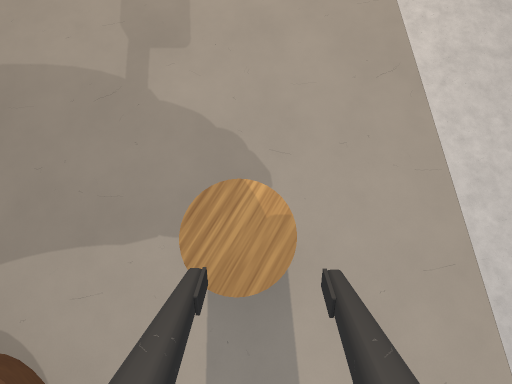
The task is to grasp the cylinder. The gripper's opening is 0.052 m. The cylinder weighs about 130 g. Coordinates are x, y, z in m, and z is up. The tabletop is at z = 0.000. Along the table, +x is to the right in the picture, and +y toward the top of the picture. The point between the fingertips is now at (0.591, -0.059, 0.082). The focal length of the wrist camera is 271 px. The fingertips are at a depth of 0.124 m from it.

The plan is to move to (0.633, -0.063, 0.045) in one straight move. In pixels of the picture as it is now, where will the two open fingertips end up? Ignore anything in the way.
(292, 281) and (383, 282)

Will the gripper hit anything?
Yes

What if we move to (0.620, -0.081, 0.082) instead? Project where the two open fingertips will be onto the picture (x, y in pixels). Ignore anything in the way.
(273, 328) and (395, 331)

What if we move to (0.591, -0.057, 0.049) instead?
(219, 271) and (309, 272)

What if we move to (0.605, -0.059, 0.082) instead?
(239, 275) and (354, 277)

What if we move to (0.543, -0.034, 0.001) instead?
(169, 240) and (235, 241)

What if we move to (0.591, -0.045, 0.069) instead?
(214, 245) and (314, 246)

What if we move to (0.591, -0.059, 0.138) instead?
(164, 274) and (365, 276)

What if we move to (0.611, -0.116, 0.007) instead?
(256, 365) and (335, 366)
